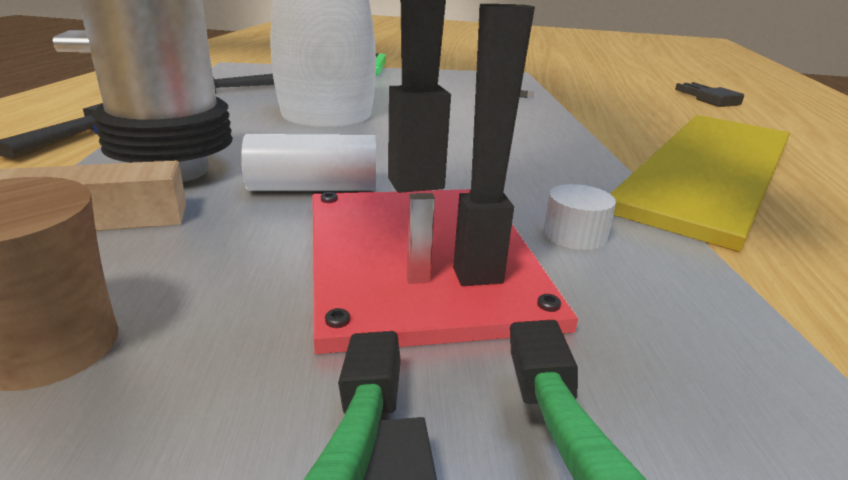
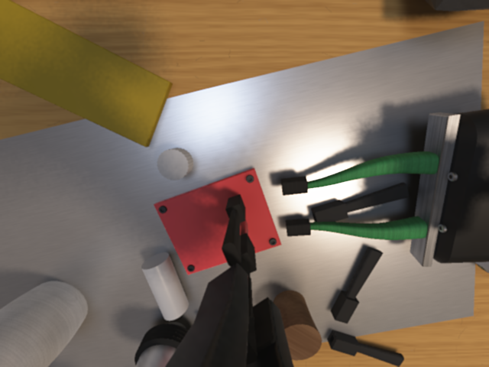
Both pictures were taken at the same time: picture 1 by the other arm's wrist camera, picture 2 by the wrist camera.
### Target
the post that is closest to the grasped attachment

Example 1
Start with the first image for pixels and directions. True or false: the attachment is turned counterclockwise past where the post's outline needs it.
True
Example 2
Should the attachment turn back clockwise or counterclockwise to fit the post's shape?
clockwise
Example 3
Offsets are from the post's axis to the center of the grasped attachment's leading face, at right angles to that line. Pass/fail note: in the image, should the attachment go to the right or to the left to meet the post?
To the right
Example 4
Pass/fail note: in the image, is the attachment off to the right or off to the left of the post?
Off to the left
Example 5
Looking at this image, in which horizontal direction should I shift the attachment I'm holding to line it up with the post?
To the right.
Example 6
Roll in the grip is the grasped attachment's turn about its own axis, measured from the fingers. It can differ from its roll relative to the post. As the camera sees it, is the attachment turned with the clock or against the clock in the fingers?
with
